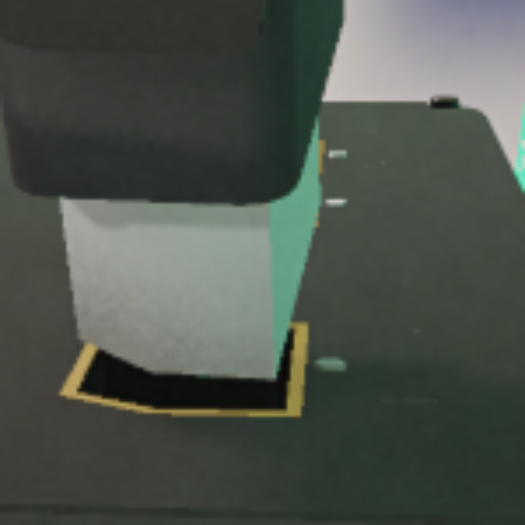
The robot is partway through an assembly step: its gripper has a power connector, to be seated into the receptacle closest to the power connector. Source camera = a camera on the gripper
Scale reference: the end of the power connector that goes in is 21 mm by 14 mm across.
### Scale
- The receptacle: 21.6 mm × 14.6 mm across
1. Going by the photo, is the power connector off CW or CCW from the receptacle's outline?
It's off 7° CW.
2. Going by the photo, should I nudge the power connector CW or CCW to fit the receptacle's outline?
Nudge it 7° CCW.
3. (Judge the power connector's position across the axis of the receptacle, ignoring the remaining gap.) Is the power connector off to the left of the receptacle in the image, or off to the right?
It's off to the right.
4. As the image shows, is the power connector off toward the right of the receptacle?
Yes
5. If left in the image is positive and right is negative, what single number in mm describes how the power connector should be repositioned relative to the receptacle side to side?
+1 mm
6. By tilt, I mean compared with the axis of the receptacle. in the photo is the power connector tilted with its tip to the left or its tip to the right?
right
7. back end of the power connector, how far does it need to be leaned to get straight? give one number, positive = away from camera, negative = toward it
+20°
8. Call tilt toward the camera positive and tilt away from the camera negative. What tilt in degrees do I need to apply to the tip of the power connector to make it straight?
+20°
